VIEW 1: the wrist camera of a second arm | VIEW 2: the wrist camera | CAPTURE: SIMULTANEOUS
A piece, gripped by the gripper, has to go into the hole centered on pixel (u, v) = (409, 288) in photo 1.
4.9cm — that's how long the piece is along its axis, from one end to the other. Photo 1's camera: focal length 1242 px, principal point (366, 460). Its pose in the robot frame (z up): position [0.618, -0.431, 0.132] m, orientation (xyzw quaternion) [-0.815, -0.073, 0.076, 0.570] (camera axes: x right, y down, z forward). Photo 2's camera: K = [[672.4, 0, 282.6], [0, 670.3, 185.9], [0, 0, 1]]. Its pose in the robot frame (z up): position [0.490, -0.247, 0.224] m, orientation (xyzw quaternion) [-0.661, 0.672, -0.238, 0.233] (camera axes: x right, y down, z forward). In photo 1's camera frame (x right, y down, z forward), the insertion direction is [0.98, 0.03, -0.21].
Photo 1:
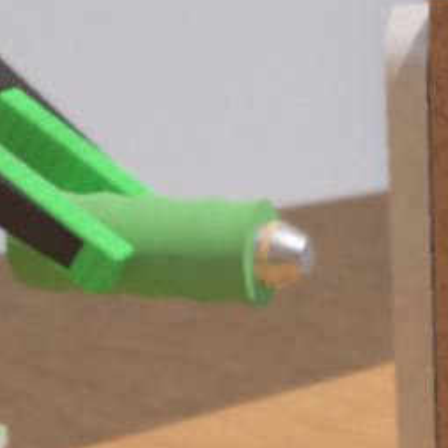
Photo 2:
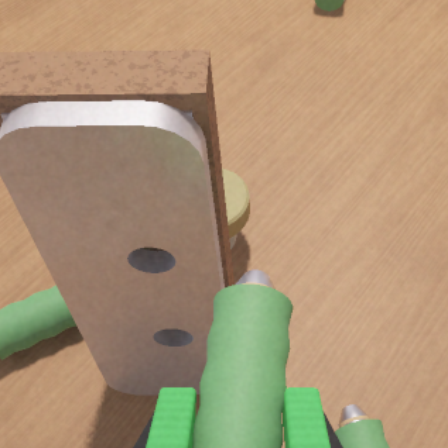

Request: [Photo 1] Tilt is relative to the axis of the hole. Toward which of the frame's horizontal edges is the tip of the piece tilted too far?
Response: Toward the bottom edge
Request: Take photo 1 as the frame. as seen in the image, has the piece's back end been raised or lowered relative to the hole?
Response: it's been raised.
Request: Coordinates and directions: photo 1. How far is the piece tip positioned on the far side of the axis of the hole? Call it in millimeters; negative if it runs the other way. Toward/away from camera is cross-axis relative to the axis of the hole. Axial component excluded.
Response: -27.4
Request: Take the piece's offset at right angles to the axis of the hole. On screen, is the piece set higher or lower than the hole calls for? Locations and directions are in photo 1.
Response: higher
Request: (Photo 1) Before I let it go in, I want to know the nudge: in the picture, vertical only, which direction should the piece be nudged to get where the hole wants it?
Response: Down
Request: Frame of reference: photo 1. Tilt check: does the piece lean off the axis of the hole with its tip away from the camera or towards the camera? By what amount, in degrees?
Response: towards, 5°
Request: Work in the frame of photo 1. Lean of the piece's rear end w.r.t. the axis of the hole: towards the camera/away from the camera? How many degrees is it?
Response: away, 5°
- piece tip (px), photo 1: (307, 256)
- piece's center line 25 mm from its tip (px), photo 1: (162, 248)
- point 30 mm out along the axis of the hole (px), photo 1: (247, 287)
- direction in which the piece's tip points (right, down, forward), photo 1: [0.96, 0.10, -0.27]
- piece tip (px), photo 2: (256, 277)
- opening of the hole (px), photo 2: (151, 260)
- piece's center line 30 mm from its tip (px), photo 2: (241, 408)
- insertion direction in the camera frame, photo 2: [-0.02, -0.78, 0.63]
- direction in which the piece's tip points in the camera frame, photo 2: [0.07, -0.75, 0.66]
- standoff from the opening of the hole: 11.5 mm
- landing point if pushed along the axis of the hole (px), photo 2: (257, 234)
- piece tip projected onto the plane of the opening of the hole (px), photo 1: (378, 256)
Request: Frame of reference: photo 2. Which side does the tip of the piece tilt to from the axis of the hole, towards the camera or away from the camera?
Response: away
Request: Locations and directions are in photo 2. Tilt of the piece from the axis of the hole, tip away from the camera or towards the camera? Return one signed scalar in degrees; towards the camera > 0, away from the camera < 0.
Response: -2
